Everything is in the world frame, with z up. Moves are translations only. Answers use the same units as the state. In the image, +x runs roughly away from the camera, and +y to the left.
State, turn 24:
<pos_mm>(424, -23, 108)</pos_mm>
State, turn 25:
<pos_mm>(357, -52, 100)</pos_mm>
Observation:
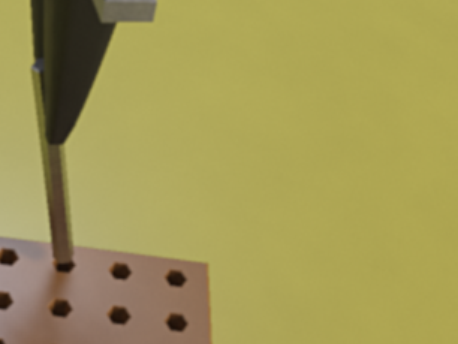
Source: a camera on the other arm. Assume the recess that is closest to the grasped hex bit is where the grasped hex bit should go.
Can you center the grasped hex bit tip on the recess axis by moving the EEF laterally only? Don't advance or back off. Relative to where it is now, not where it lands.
(0, -1, 0)
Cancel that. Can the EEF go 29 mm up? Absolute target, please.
(357, -52, 129)
